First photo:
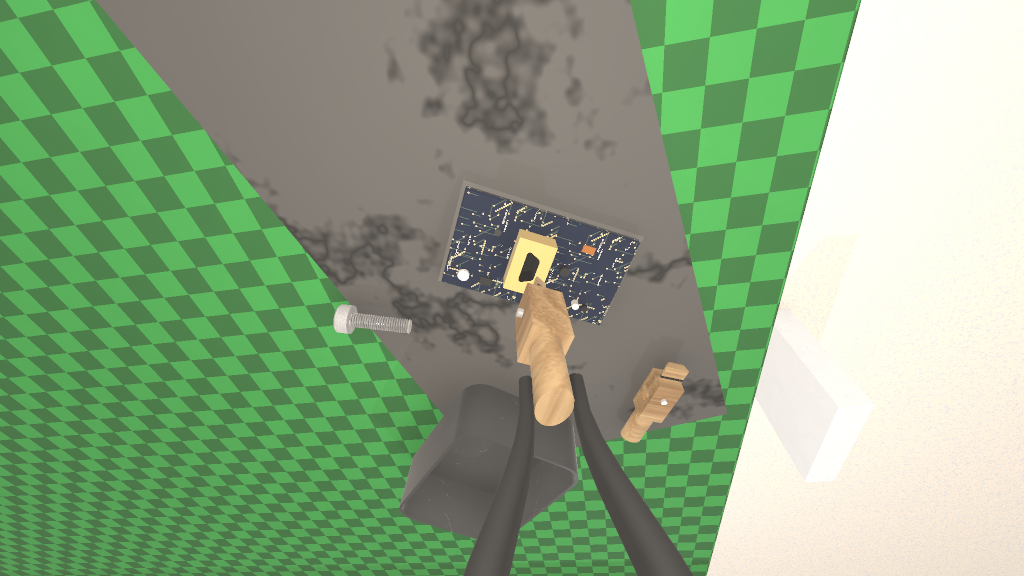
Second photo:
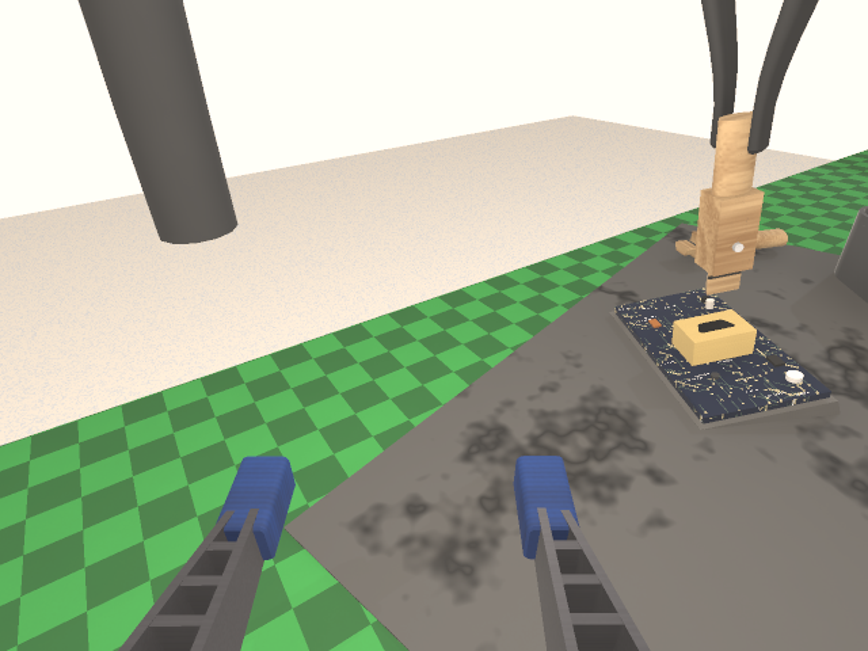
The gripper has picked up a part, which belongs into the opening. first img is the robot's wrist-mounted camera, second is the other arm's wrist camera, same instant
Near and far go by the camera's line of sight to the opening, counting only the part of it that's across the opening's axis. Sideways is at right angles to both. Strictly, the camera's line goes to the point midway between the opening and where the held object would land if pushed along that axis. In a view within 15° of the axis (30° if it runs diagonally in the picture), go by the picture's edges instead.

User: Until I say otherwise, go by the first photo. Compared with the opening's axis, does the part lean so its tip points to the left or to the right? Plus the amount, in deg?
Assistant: 1.3 degrees left
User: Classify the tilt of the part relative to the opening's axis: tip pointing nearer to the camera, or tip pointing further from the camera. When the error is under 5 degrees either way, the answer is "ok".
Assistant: ok
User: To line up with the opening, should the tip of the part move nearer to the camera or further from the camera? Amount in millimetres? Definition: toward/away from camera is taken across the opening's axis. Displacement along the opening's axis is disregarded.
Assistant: 4.4 mm nearer
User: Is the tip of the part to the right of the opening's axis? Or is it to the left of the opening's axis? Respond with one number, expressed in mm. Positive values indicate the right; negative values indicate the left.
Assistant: 2.5
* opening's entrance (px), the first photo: (529, 268)
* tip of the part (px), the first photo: (536, 290)
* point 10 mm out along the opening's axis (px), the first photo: (530, 276)
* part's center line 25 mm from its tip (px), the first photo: (540, 316)
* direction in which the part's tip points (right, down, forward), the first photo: [-0.02, -0.46, 0.89]
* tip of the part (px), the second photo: (719, 289)
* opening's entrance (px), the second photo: (714, 325)
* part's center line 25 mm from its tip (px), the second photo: (725, 243)
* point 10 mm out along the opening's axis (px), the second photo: (716, 309)
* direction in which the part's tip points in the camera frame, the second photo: [0.17, 0.84, 0.52]
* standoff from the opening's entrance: 18.5 mm
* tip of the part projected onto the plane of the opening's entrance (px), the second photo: (715, 320)
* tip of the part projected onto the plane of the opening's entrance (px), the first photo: (534, 275)
